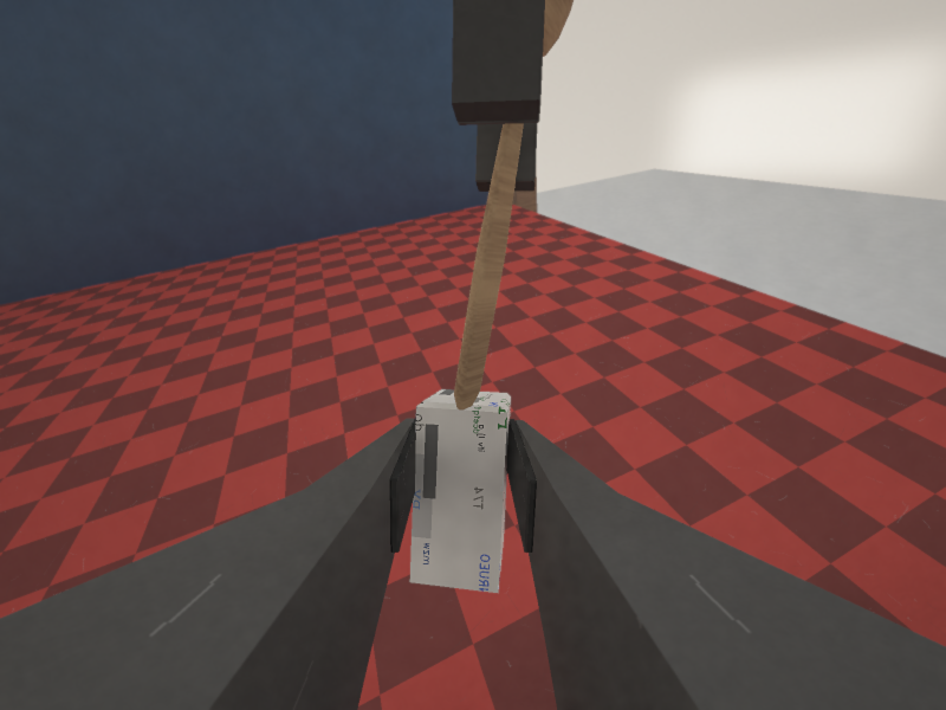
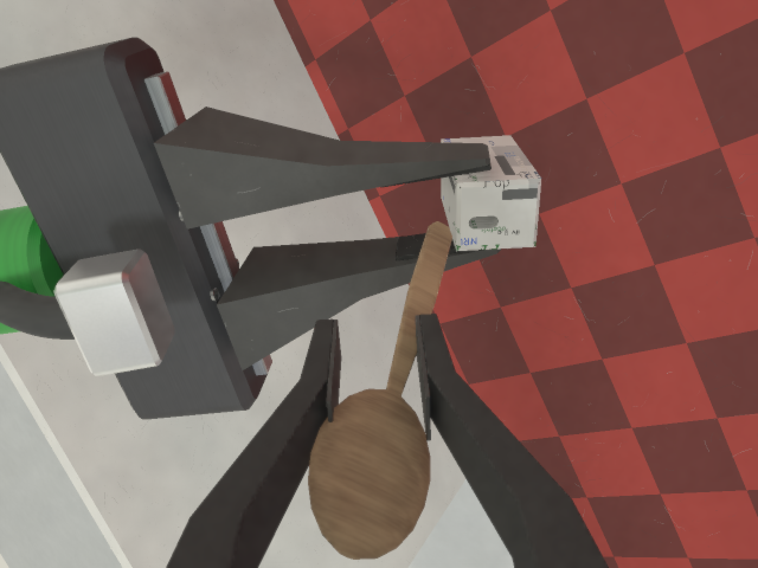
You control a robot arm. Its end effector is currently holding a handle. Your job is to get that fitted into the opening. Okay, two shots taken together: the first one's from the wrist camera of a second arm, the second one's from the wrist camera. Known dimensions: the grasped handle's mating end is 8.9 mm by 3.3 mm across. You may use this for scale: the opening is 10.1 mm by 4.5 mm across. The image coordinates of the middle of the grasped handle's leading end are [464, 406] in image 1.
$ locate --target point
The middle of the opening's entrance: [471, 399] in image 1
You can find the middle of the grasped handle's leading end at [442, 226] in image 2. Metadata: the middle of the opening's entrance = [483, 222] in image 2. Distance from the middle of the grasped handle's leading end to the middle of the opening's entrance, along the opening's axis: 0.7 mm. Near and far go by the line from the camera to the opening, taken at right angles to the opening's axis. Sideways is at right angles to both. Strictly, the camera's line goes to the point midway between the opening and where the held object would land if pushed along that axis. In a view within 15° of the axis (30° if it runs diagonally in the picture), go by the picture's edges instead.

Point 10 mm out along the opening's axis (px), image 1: [473, 366]
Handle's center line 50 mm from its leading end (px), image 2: [413, 324]
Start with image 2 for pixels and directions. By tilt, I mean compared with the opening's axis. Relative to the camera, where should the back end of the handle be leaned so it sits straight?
Toward the camera
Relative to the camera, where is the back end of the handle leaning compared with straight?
Away from the camera
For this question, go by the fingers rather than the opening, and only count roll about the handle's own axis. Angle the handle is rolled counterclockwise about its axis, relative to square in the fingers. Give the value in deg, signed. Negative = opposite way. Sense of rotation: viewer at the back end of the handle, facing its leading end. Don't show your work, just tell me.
-27
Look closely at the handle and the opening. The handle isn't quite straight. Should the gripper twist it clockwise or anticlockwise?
anticlockwise
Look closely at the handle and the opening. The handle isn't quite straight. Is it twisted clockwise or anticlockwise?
clockwise
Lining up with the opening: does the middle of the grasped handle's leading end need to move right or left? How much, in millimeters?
Right, 13.5 mm
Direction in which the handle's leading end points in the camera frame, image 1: [-0.17, 0.93, 0.33]
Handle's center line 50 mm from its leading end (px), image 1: [500, 198]
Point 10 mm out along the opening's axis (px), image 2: [488, 235]
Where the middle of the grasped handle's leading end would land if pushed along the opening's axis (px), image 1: [464, 409]
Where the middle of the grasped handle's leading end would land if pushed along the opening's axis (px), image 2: [441, 225]
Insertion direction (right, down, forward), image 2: [-0.02, -0.49, 0.87]
